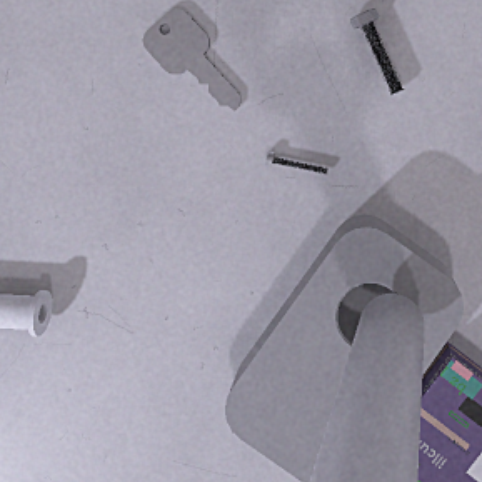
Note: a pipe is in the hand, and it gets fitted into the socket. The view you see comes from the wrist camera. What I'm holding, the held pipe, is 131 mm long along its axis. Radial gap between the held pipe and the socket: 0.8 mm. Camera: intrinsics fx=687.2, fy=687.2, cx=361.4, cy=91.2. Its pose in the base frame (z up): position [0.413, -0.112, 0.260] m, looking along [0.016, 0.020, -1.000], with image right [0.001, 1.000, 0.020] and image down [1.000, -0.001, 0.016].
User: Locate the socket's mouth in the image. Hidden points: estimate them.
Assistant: (370, 316)
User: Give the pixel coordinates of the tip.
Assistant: (392, 325)
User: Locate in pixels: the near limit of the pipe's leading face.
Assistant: (387, 293)
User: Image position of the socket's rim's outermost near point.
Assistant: (366, 284)
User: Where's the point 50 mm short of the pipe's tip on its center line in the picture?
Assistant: (379, 396)
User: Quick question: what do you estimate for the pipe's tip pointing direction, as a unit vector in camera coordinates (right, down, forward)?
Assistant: [0.11, -0.03, 0.99]
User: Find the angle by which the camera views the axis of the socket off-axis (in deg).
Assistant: 19 degrees
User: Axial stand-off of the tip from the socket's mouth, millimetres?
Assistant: 11 mm
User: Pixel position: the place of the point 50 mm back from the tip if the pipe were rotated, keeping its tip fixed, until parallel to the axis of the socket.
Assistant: (404, 394)
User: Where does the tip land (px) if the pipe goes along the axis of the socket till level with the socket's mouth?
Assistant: (390, 314)
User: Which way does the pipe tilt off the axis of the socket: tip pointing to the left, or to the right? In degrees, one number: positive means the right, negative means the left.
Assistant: 7
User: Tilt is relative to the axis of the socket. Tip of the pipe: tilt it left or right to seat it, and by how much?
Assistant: Left by 7°
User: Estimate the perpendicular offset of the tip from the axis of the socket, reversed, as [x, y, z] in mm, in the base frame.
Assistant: [0.8, -6.8, 0.0]
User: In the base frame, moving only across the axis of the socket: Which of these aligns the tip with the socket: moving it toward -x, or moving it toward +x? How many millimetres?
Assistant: +x, 1 mm
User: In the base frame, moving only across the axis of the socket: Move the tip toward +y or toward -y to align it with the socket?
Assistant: -y
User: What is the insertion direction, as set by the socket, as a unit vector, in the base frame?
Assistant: [0.00, 0.00, -1.00]
